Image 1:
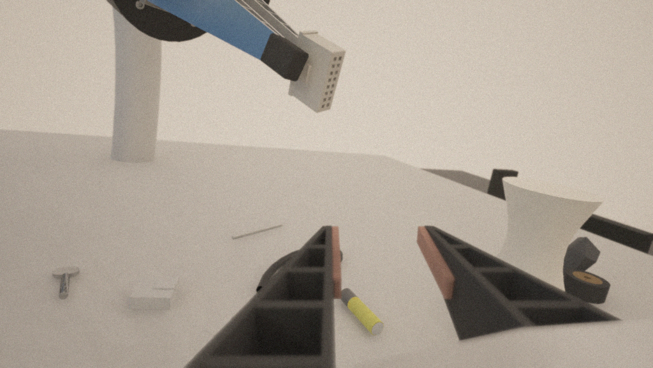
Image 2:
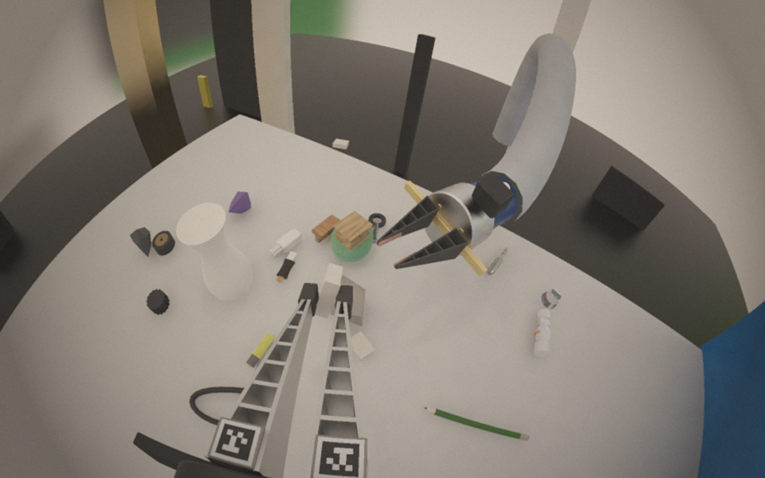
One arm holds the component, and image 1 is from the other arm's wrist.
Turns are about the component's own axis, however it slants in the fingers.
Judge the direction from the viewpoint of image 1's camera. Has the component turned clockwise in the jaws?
no
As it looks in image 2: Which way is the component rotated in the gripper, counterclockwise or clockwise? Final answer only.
clockwise
